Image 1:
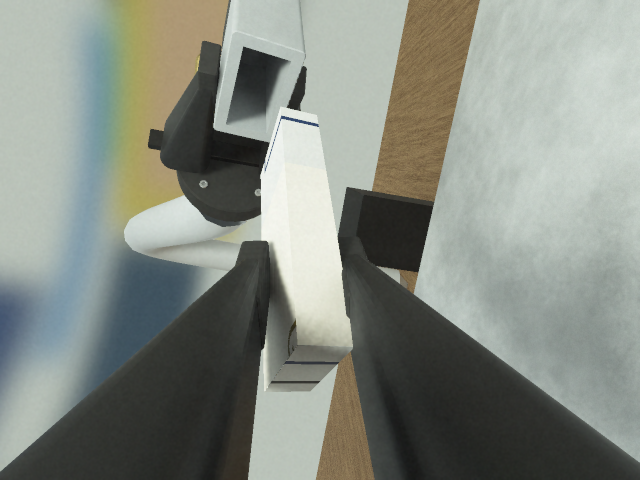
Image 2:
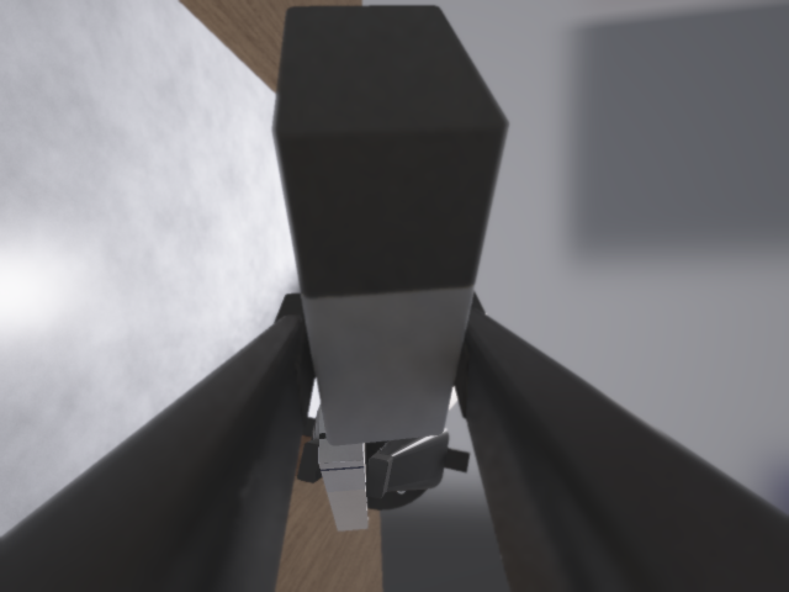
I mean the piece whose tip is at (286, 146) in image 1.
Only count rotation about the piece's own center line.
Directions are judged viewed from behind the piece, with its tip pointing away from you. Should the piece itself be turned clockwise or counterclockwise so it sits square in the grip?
counterclockwise
